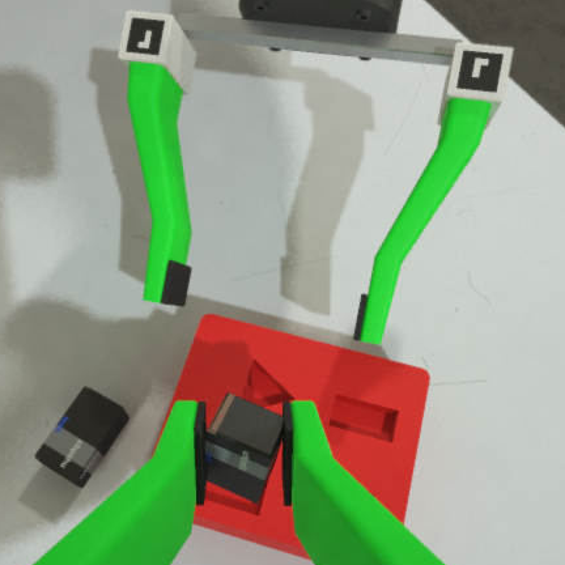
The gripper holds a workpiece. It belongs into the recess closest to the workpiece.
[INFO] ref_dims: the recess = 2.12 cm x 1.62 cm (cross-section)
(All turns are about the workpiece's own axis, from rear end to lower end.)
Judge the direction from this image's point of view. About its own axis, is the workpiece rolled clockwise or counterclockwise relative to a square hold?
Clockwise

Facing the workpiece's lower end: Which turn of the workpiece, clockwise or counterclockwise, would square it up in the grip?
Clockwise
